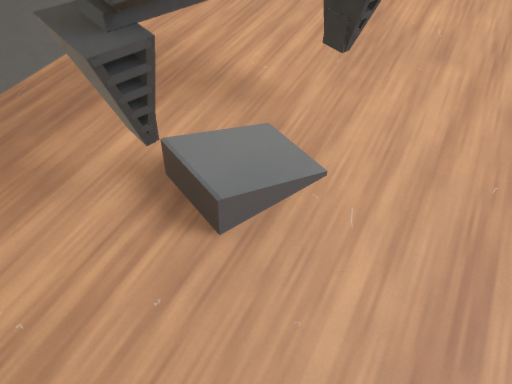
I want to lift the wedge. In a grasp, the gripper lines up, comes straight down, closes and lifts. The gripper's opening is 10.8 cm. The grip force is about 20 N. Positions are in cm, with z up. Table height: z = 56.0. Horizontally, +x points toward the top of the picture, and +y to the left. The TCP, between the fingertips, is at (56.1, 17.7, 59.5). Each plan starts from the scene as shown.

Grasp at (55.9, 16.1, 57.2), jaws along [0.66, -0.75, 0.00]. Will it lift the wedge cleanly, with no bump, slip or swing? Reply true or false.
false

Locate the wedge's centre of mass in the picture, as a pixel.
(233, 170)

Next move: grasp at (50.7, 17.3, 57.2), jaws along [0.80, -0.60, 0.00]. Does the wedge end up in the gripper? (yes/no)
no

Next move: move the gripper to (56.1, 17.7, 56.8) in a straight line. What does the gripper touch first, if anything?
Nothing
